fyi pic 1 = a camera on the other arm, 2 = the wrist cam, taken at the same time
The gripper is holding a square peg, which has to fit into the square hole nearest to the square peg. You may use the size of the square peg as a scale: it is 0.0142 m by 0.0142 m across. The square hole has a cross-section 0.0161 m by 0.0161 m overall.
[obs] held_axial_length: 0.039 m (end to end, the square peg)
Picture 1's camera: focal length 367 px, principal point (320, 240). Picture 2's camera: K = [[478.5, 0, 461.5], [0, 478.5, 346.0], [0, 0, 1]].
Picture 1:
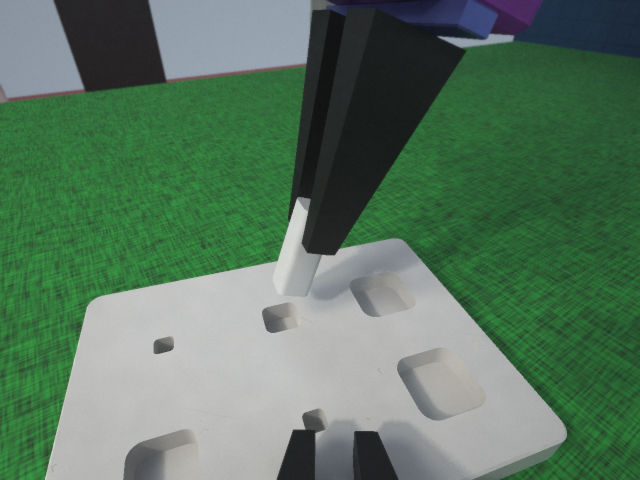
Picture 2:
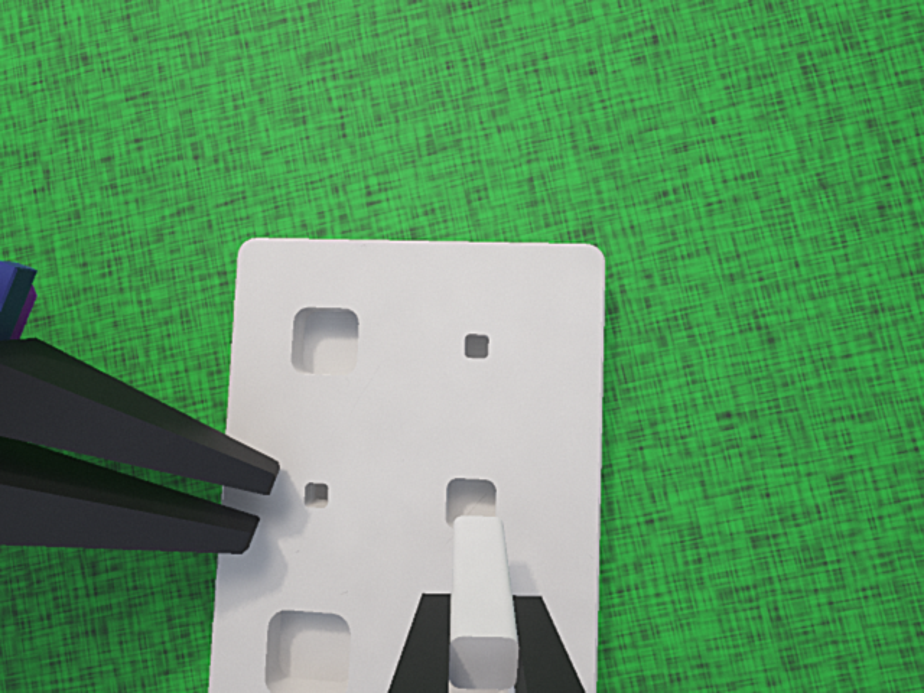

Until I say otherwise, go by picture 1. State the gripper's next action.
Tilt the square peg's tail end 18° left and 8° towards the camera, pivoting on its tip. Move the square peg 4.8 mm left and 4.1 mm towards the camera. Then push it straight in.
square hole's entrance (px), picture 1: (281, 317)
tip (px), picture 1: (289, 286)
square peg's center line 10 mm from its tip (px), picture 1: (296, 267)
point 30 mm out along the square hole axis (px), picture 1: (277, 266)
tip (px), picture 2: (478, 537)
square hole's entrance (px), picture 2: (470, 504)
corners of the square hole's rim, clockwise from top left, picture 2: (446, 477), (497, 479), (495, 531), (444, 528)
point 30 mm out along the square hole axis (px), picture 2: (464, 535)
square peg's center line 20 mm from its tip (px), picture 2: (480, 591)
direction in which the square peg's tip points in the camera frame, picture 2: [0.00, -0.28, 0.96]
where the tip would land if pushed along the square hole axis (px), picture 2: (479, 522)
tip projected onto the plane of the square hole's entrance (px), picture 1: (291, 309)

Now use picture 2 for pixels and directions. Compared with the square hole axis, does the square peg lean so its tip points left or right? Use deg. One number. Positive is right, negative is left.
-6
